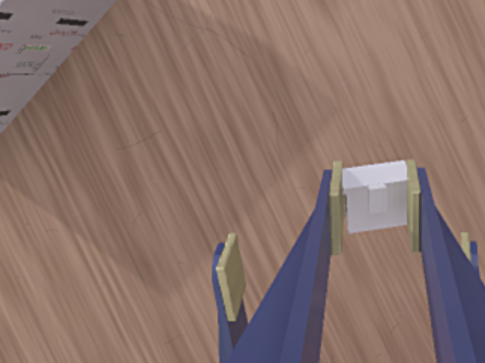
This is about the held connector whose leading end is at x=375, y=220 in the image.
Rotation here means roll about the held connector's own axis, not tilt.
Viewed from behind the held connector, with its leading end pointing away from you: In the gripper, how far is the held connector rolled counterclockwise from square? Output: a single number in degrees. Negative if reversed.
9

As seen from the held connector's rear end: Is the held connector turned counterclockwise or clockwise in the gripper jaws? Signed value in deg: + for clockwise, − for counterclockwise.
-9
